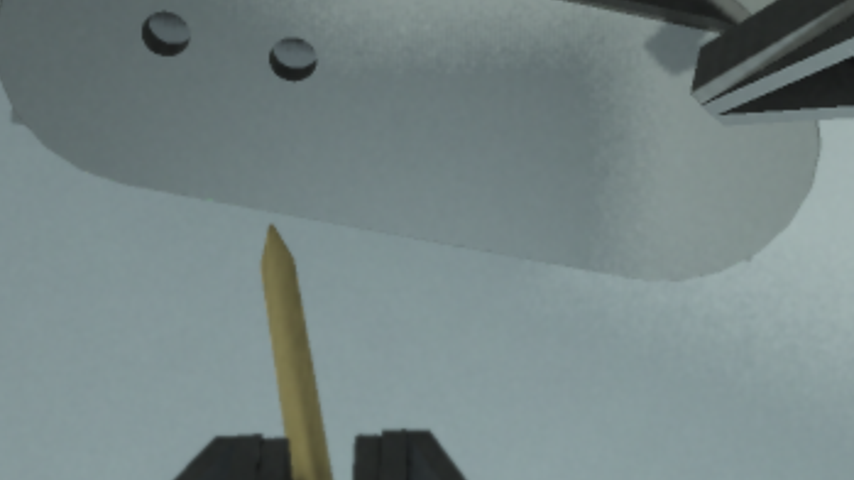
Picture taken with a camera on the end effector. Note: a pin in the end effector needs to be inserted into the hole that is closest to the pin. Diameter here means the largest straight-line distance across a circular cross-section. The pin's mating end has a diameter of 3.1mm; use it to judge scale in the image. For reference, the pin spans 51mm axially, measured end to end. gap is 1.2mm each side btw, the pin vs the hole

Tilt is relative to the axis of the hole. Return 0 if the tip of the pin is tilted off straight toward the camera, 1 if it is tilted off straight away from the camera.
0
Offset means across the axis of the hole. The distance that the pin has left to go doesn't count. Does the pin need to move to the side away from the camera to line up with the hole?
No
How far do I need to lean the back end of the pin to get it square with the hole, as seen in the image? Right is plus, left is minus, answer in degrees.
-16°
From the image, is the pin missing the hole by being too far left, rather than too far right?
No
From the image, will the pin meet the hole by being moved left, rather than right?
Yes
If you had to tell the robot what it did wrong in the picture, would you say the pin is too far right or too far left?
I'd say it's too far right.
